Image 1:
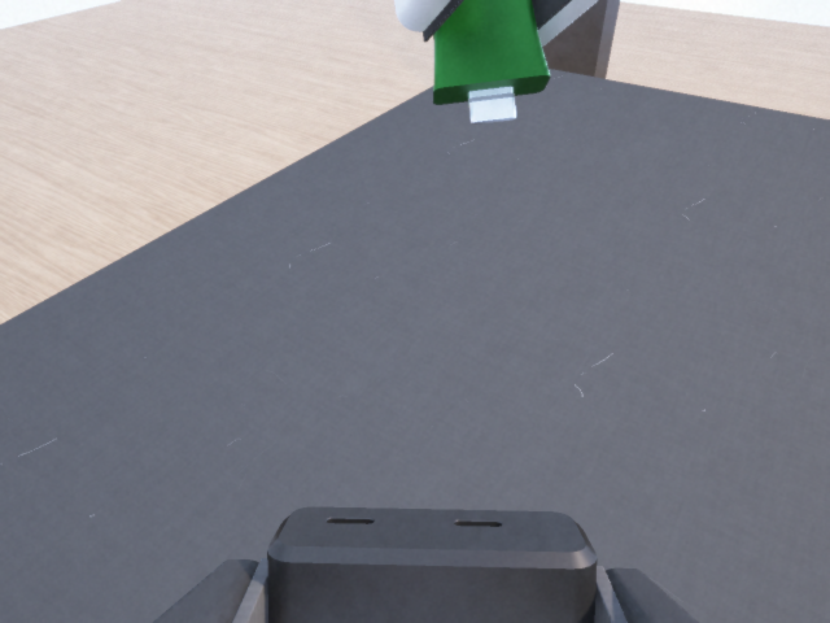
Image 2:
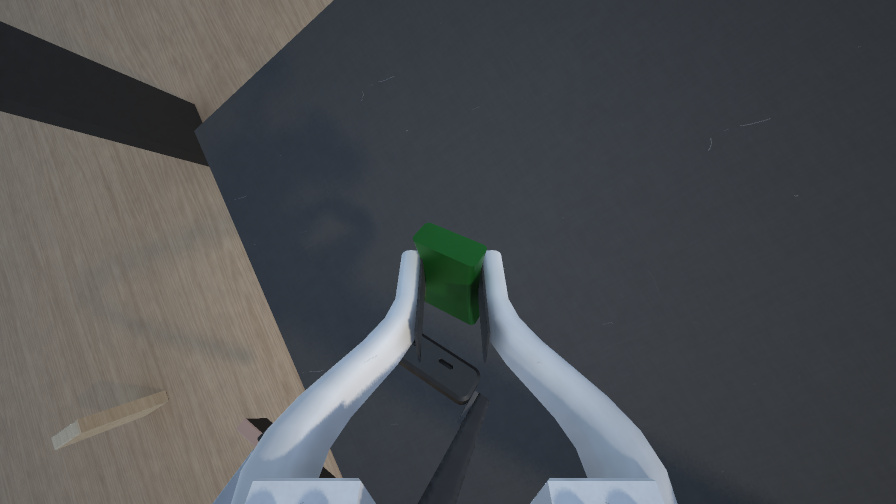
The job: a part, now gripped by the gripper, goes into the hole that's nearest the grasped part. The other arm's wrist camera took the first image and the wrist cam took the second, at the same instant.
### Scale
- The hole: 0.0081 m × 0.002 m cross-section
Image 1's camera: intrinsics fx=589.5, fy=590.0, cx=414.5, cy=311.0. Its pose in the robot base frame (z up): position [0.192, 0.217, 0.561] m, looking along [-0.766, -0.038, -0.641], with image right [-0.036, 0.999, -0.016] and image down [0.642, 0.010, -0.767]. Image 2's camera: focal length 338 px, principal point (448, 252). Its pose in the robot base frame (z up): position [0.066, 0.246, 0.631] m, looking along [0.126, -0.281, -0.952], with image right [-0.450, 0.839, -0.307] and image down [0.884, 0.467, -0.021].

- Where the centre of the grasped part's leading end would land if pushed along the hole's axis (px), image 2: (451, 360)
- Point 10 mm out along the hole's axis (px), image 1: (479, 466)
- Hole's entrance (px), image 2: (445, 363)
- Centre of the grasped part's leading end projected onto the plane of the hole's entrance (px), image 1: (486, 515)

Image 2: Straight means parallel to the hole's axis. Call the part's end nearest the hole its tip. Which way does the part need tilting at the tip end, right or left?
Left

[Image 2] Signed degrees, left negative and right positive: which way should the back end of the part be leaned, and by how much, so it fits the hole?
+3°

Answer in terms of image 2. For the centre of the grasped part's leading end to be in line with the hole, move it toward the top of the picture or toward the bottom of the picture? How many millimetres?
2 mm down

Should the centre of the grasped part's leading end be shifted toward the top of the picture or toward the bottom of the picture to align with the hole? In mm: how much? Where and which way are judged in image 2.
2 mm down
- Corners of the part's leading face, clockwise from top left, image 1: (471, 122), (516, 116), (515, 119), (471, 125)

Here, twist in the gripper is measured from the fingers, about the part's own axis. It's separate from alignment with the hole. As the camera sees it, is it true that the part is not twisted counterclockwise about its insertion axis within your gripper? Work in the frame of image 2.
Yes
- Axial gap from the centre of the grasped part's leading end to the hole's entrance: 67 mm
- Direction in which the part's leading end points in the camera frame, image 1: [0.12, 0.99, -0.01]
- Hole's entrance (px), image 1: (478, 523)
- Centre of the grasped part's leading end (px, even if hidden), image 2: (453, 311)

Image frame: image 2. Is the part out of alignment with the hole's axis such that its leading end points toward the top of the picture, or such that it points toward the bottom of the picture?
Down

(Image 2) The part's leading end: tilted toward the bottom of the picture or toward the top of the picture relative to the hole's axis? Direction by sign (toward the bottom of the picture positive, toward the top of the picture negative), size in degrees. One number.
9
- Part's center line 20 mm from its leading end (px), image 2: (451, 276)
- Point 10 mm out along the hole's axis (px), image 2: (445, 358)
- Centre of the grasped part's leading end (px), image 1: (493, 120)
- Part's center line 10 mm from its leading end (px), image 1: (486, 60)

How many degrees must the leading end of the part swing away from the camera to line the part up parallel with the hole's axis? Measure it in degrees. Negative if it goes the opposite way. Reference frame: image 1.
5

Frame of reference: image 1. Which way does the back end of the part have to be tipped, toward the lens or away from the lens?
Toward the lens
